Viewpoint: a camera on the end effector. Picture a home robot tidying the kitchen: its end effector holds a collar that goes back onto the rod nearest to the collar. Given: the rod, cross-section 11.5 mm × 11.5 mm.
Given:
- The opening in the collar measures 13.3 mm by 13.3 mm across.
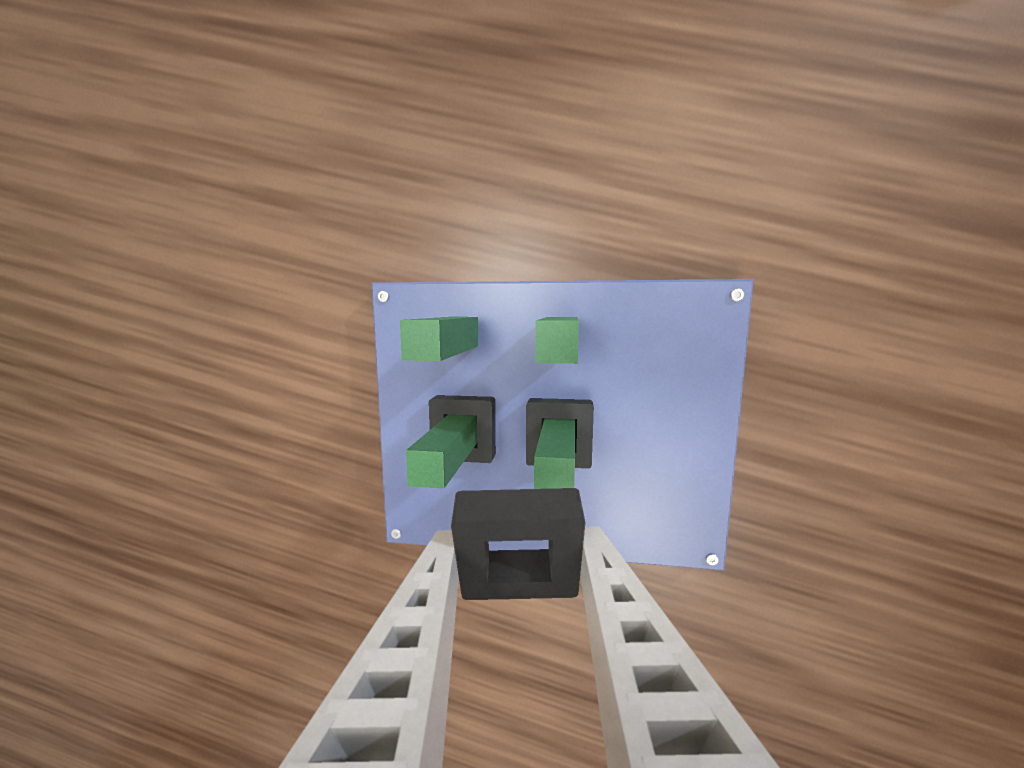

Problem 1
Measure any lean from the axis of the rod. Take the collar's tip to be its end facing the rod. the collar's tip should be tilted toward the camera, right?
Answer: no

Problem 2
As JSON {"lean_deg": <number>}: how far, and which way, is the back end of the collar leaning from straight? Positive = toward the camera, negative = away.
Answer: {"lean_deg": -20}

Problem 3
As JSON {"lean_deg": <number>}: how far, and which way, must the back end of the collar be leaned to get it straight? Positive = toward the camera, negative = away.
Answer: {"lean_deg": 20}

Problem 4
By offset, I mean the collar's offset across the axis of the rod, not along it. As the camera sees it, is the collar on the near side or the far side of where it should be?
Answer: the far side

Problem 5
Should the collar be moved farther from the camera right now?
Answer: No

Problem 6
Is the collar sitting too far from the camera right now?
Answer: Yes

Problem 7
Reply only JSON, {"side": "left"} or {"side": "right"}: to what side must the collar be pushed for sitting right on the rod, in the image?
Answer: {"side": "right"}

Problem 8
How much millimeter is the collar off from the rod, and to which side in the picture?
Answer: 6.3 mm to the left

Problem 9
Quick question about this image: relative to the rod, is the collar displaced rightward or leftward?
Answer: It's displaced leftward.

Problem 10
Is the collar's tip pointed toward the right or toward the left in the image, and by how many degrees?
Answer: Toward the left, 11°

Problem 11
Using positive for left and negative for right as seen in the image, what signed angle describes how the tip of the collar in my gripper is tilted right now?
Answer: 11°

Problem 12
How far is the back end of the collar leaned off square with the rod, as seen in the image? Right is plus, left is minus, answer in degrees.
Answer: 11°
